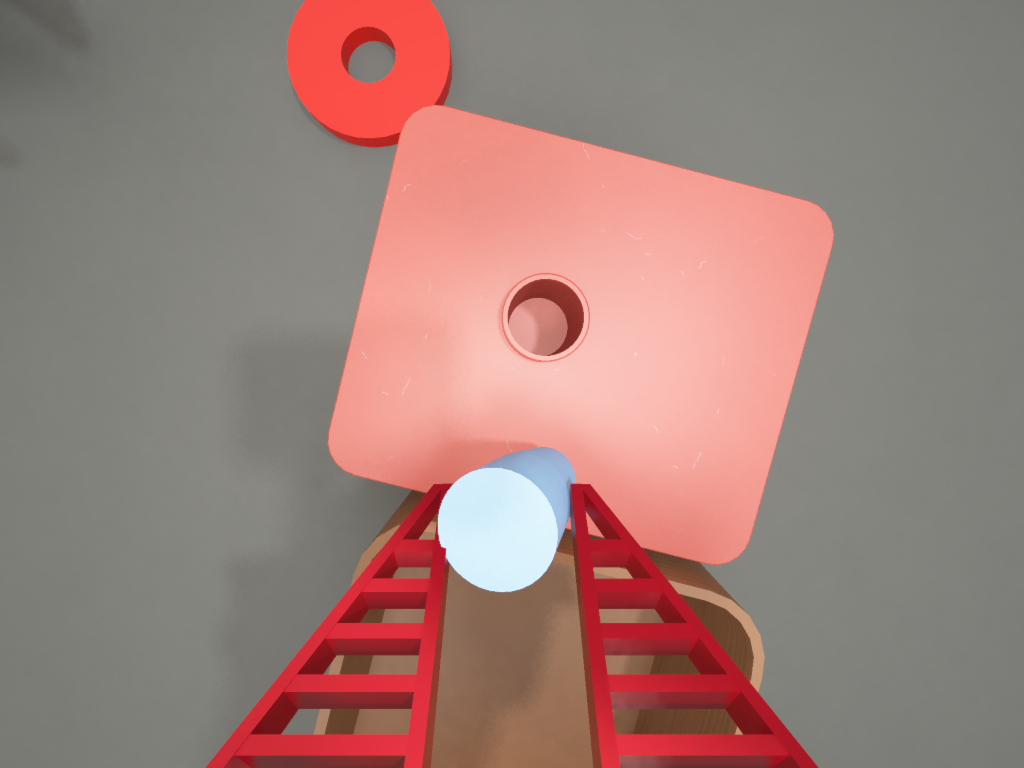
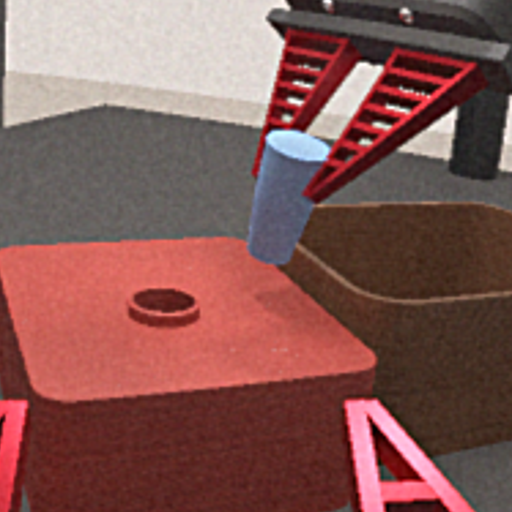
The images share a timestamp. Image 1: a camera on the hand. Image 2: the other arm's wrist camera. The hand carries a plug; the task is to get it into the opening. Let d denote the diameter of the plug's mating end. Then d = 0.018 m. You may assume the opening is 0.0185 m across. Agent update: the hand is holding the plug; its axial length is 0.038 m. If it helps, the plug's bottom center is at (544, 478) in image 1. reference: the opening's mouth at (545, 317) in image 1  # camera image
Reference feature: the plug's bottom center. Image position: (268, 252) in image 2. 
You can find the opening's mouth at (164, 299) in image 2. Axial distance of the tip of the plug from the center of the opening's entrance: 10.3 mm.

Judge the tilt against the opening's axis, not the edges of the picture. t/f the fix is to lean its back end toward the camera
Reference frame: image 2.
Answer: false
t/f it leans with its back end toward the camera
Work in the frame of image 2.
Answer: true
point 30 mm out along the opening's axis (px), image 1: (556, 303)
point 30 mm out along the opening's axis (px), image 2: (169, 201)
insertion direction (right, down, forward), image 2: [-0.06, 0.94, 0.33]
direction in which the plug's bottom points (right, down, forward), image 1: [0.26, -0.03, 0.97]
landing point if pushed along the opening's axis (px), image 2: (265, 282)
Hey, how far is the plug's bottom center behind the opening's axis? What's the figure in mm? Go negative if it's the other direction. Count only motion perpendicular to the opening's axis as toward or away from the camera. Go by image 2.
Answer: 20.7
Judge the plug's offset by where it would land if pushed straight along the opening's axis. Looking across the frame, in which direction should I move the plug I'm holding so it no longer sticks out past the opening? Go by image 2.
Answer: To the left.
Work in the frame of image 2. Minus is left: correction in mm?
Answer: -30.2 mm
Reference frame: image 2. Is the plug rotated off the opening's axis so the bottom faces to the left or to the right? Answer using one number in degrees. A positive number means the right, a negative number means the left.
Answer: -8
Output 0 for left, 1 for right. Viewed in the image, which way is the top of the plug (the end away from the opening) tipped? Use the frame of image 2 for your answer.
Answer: 1
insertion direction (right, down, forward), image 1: [0.00, -0.05, 1.00]
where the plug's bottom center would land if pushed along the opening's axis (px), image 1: (541, 468)
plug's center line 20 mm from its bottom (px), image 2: (284, 196)
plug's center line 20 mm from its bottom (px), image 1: (522, 500)
